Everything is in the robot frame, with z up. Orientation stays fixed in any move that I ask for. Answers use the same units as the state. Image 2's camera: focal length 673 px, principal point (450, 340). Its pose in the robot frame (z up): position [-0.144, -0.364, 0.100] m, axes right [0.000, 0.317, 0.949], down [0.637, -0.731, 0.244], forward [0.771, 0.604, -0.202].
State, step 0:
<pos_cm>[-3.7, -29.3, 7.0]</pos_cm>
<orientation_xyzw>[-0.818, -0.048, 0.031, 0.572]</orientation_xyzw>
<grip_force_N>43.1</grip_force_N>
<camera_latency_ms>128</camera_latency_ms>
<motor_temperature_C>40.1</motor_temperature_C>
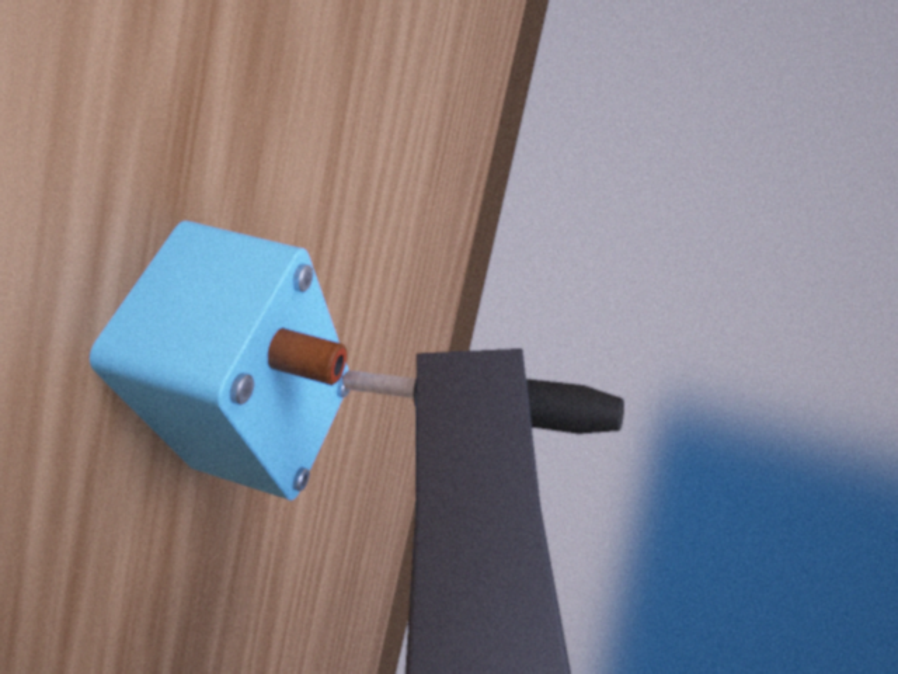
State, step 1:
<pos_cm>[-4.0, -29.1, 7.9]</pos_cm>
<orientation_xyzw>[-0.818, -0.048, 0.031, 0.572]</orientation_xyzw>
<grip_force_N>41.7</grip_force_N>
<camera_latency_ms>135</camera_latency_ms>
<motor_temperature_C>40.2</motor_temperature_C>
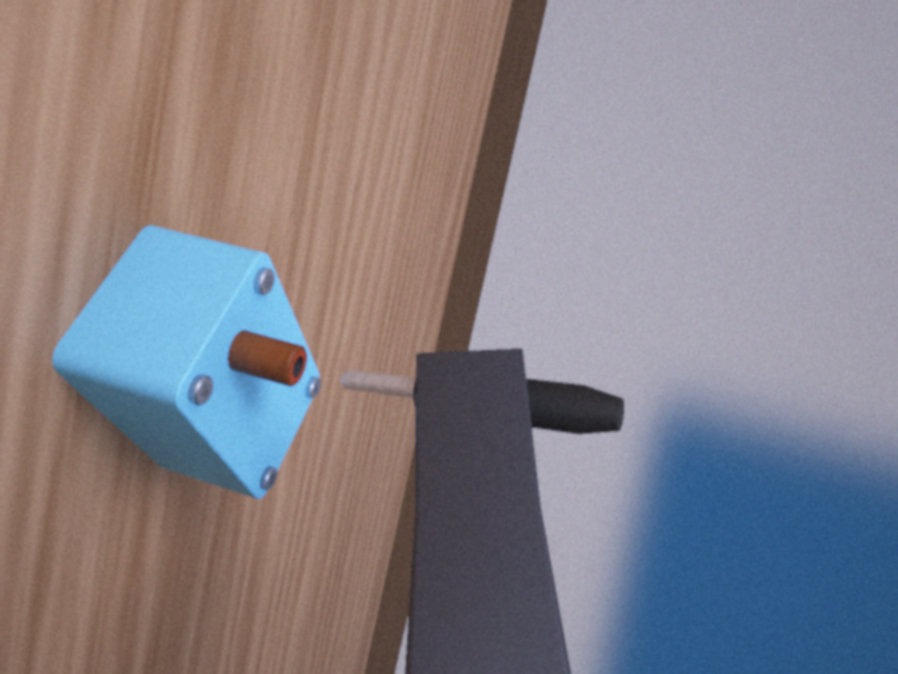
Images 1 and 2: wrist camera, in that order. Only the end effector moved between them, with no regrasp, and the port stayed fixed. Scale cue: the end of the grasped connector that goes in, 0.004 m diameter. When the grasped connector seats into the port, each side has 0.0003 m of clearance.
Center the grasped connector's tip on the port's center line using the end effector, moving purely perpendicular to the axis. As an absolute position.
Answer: [-4.0, -29.1, 7.9]
